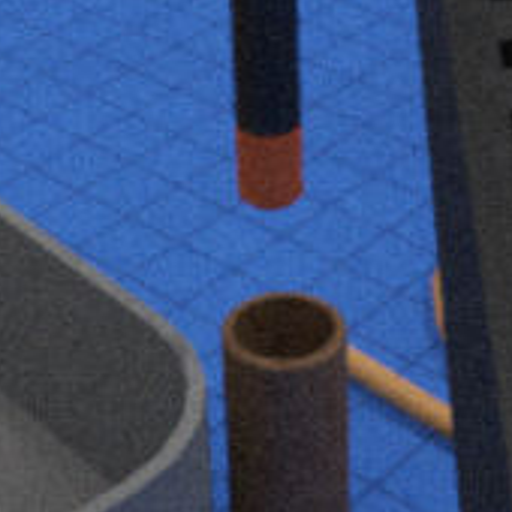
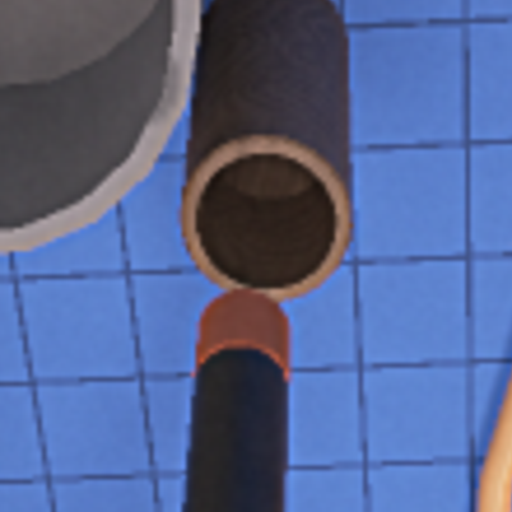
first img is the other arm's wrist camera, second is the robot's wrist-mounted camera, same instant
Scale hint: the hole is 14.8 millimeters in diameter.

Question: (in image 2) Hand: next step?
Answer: It's lined up and straight, so push it straight in.

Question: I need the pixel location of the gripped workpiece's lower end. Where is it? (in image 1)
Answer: (270, 196)

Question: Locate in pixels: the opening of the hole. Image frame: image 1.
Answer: (283, 327)

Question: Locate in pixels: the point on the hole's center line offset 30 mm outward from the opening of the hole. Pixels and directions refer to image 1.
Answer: (278, 145)

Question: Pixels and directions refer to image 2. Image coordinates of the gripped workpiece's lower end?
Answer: (244, 327)

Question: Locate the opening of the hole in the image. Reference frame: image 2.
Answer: (266, 222)

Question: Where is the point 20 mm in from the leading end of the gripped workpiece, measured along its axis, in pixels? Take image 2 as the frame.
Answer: (238, 434)

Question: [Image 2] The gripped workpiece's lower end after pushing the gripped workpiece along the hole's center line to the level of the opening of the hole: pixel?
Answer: (250, 222)

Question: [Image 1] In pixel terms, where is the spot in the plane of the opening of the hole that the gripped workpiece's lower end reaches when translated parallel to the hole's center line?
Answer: (275, 332)
